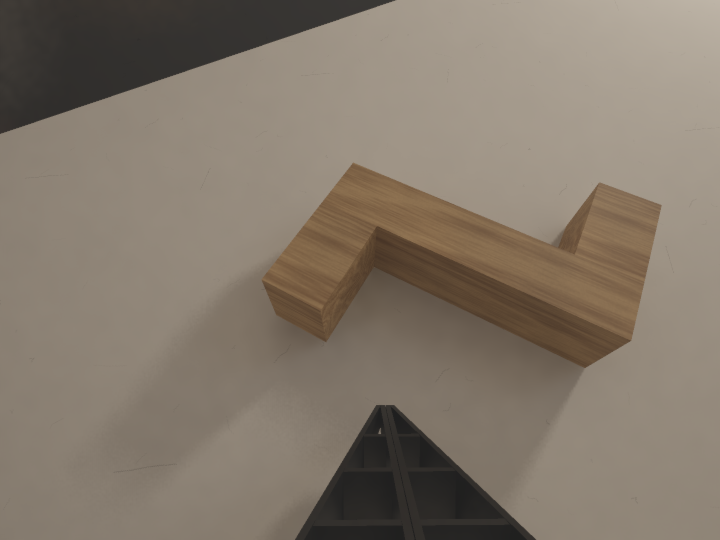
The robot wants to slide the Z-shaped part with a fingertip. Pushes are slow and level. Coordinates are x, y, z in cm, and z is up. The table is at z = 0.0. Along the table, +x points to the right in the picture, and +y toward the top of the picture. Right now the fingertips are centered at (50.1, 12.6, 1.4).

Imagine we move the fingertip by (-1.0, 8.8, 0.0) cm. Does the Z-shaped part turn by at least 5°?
Yes

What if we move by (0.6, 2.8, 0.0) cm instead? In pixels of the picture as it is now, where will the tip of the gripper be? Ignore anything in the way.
(397, 338)

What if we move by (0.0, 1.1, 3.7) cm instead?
(392, 346)

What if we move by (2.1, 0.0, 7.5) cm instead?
(524, 337)

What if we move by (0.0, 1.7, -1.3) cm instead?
(381, 375)
